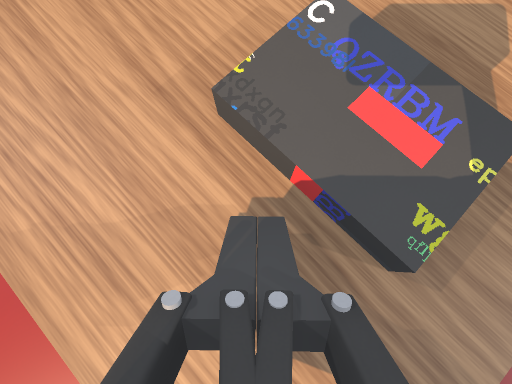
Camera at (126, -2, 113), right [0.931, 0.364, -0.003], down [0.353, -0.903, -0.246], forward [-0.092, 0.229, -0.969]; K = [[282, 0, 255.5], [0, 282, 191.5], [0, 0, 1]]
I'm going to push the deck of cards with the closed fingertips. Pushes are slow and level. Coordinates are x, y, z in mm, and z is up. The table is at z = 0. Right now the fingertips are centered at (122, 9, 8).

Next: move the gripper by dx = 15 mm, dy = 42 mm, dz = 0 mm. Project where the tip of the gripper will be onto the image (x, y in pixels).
(330, 146)

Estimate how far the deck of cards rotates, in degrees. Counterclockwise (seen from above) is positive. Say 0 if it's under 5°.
0
